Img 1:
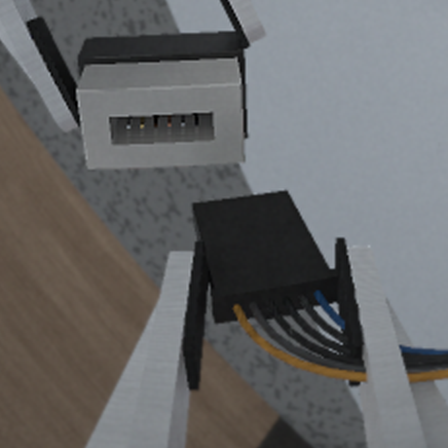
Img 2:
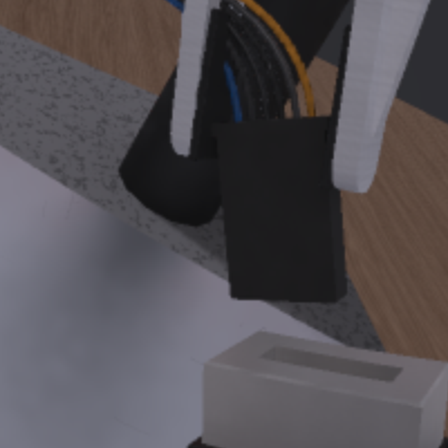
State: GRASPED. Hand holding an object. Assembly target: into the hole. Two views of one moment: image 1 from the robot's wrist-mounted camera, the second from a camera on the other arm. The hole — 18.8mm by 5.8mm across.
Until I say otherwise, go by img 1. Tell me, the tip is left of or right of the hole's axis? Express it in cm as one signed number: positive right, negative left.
1.4
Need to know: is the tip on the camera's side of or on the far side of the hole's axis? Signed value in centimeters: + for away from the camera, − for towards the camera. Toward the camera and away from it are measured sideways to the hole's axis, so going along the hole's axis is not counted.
1.5
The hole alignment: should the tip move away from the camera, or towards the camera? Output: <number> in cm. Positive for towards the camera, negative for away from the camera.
1.5
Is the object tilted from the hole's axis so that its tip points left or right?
Left
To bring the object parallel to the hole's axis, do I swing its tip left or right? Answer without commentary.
Right
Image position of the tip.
(240,207)
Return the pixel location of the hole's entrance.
(162,129)
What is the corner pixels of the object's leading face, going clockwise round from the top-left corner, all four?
(191,202), (286,189), (287,211), (193,224)
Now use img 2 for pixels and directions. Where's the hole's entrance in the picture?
(330,363)
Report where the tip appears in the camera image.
(288,297)
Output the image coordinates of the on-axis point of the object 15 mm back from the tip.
(281,204)
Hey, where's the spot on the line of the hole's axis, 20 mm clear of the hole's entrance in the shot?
(339,217)
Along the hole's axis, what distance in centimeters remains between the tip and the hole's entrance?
0.3 cm
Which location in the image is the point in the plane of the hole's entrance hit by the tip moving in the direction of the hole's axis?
(287,318)
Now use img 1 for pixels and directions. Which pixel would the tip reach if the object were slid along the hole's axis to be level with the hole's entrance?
(238,197)
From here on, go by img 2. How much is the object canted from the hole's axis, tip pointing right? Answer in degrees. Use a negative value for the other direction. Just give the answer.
7
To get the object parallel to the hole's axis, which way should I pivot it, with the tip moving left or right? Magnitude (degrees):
7 degrees left
